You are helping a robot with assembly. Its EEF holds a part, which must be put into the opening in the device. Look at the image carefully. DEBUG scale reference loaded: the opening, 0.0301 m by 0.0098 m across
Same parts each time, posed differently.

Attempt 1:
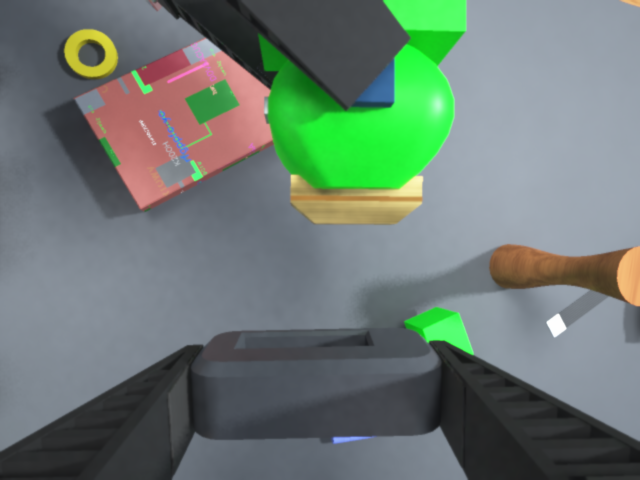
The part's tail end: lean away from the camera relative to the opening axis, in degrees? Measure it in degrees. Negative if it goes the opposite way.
7
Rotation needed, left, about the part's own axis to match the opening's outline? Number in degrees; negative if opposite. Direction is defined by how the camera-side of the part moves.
2
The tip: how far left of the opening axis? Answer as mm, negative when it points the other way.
-12.1
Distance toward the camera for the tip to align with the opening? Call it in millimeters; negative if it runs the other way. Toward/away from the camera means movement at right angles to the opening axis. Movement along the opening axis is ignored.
0.6
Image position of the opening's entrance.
x=304, y=338
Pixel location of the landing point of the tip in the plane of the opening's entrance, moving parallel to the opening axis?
x=355, y=337
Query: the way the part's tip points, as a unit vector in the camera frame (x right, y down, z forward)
[0.00, 1.00, -0.01]

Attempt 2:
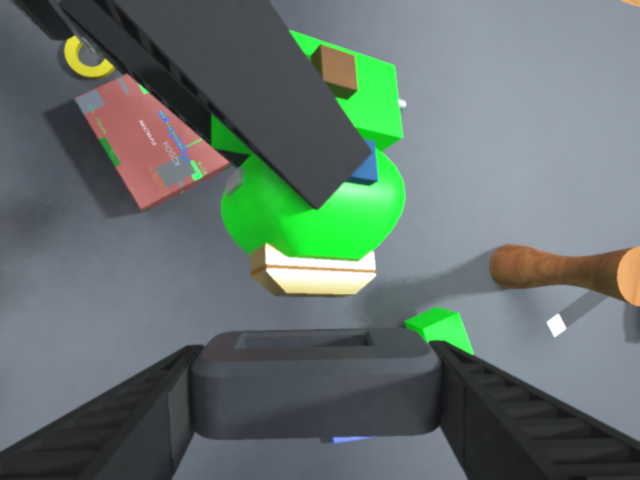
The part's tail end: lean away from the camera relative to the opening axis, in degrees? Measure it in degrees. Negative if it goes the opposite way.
21
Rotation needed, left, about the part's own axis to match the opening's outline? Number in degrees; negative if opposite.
30
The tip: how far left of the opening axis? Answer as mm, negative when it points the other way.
-3.0
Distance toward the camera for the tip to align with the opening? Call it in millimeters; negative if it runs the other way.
1.5
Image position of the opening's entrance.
x=304, y=338
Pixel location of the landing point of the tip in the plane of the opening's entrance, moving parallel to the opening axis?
x=317, y=336
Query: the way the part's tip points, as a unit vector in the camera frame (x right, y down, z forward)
[0.06, 0.97, -0.25]

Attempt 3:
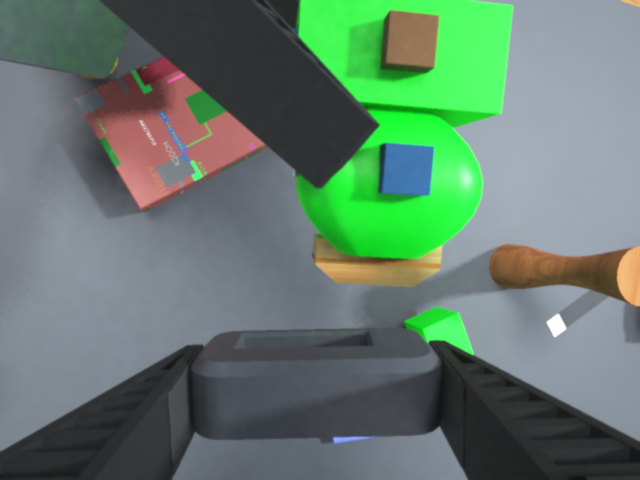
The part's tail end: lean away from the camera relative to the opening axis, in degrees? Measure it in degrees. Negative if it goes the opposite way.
0
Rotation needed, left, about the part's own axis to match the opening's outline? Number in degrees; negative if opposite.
5
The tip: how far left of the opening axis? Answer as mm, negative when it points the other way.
-16.6
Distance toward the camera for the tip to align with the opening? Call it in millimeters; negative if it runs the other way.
4.1
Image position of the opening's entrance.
x=304, y=338
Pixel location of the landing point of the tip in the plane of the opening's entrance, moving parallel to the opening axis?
x=373, y=333
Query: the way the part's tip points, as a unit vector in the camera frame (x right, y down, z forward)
[-0.06, 0.99, 0.12]

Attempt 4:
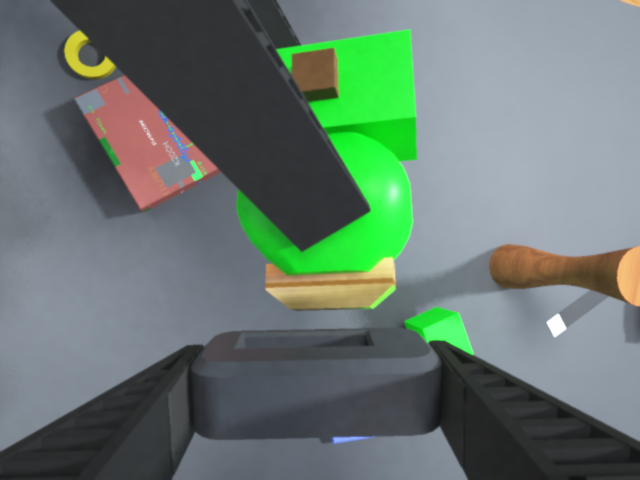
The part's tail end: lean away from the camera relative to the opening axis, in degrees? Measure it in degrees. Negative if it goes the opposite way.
19
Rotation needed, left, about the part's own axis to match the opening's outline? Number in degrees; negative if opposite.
-13
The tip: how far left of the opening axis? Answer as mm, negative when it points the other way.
-6.6
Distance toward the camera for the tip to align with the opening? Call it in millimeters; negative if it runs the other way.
-1.5
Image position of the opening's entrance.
x=304, y=338
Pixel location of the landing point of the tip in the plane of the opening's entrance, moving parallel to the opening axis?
x=332, y=340
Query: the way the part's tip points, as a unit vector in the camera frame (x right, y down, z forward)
[0.01, 0.98, -0.22]

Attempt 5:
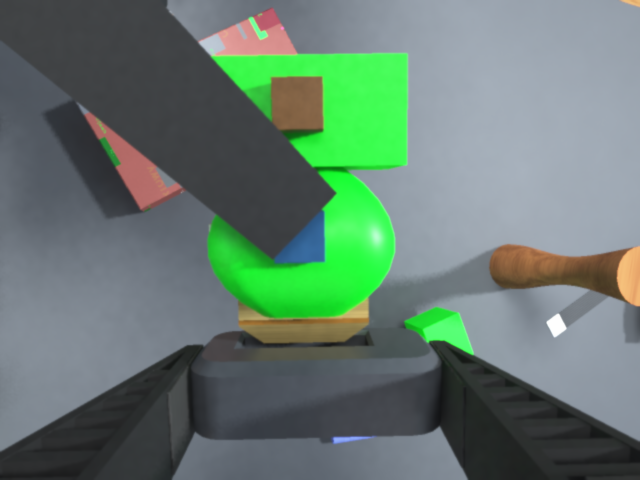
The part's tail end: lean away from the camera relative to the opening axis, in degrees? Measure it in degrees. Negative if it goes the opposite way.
0
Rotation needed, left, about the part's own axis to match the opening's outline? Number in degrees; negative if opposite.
0
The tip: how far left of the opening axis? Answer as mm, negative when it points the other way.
0.0
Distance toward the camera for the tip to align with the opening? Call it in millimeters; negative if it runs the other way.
0.0
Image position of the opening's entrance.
x=304, y=338
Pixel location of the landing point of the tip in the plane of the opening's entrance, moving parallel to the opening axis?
x=304, y=338
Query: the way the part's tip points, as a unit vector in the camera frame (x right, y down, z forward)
[0.02, 0.99, 0.11]

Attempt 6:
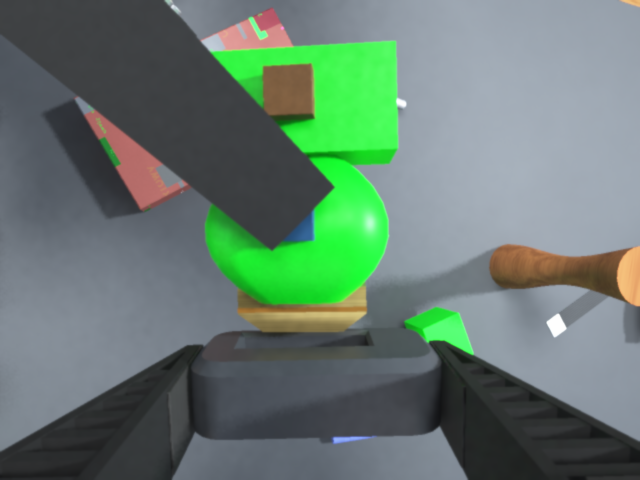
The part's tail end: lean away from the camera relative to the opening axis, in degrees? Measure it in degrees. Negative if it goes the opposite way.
4
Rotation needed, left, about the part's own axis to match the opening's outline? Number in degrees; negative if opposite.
-5
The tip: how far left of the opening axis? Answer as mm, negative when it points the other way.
0.0
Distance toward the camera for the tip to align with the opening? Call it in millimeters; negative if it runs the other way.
0.2
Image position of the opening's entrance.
x=304, y=338
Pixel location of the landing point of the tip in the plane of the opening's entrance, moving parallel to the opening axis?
x=304, y=338
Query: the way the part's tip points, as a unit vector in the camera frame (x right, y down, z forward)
[0.03, 1.00, 0.03]

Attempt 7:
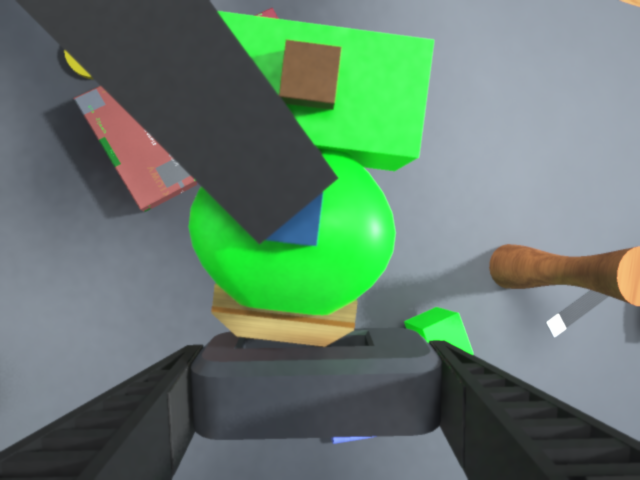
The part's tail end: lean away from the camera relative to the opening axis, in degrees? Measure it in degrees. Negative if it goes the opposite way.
3
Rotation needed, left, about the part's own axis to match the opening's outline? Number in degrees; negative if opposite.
0
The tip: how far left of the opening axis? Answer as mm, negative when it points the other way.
5.2
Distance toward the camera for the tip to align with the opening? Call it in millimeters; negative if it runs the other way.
-9.8
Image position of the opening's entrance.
x=304, y=338
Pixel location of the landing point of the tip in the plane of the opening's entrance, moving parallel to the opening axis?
x=282, y=354
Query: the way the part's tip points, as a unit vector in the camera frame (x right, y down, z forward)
[-0.12, 0.99, 0.04]

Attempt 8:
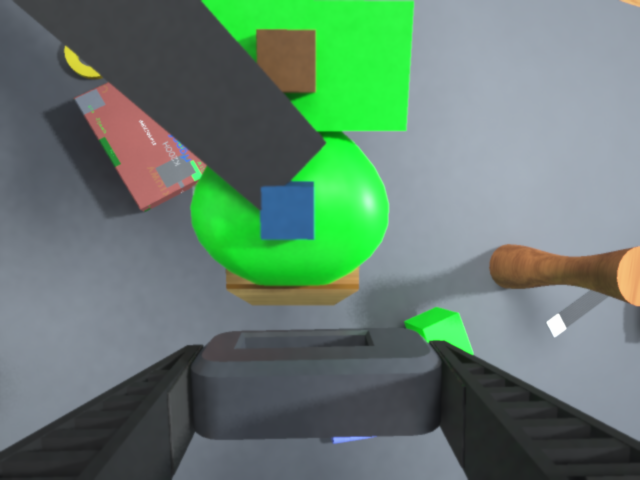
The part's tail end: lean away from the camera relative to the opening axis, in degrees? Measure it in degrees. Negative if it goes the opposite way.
-11
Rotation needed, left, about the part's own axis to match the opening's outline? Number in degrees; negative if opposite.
0
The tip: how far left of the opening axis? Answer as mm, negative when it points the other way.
2.4
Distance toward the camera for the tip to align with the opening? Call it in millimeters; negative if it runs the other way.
0.2
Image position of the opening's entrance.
x=304, y=338
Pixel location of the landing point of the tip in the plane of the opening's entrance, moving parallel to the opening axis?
x=294, y=339
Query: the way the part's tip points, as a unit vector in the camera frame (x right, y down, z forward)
[-0.01, 0.95, 0.30]
